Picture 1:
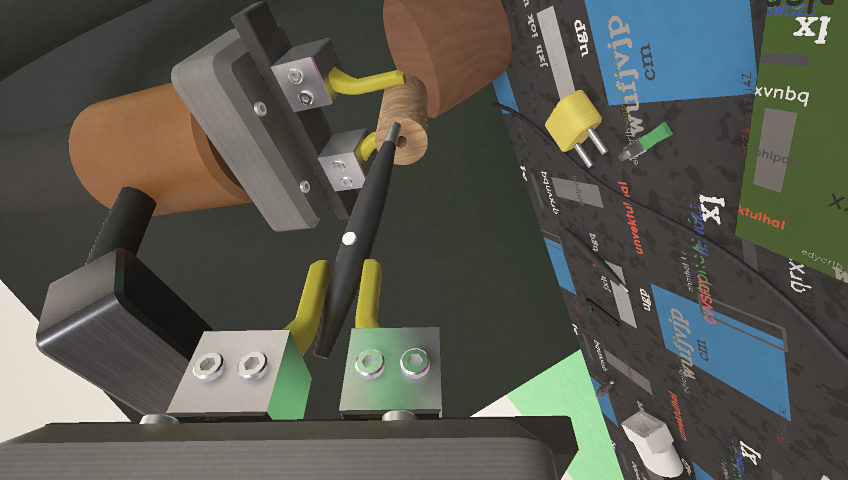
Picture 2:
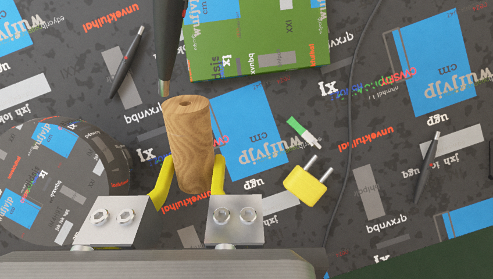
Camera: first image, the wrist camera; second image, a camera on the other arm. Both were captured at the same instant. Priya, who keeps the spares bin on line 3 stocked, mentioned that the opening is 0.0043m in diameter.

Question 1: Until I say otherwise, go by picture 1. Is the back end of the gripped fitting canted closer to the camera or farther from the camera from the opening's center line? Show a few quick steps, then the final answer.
If it were straight, the gripped fitting would be seen about 26° from end-on
It's seen about 52° from end-on
Its back end leans 52 - 26 = 26° farther from the camera, so its tip points closer to the camera
Answer: Farther
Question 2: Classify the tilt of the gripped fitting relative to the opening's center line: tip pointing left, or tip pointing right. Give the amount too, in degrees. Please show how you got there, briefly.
Tip at (395, 125)
50 mm back along its center line: (346, 276)
If it were straight, that would be at (383, 232)
The difference has a component of 35.6 px left
At about 4.3 px/mm, that's 35.6 / 4.3 = 8.3 mm
Its back end leans asin(8.3 / 50) = 10° that way, so its tip points right
Answer: Right, 10°
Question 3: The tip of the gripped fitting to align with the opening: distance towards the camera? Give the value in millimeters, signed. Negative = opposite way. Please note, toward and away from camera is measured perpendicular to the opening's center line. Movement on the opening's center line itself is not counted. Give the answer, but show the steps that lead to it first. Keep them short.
Picture 1: tip at (395, 125), opening at (401, 142)
Picture 2: tip at (163, 93), opening at (185, 103)
Let g be the gap along the axis, d the offset away from picture 1's camera, and s the offset to the right in picture 1
s ≈ -2.3 mm
In picture 1 it looks -4.7 mm out along the axis: 0.48 g + 0.88 d + 0.02 s = -4.7
In picture 2 it looks 4.4 mm out along the axis: 0.92 g - 0.24 d + 0.3 s = 4.4
Solving: g = 3.6 mm, d = -7.3 mm
Answer: -7.3
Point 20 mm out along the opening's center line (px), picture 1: (398, 175)
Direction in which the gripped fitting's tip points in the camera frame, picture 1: [0.22, -0.89, 0.41]
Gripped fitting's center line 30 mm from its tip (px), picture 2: (168, 11)
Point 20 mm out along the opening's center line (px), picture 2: (176, 45)
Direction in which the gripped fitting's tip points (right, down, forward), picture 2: [-0.31, 0.59, 0.75]
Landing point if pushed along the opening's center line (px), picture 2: (165, 102)
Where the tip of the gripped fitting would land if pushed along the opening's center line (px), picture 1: (396, 120)
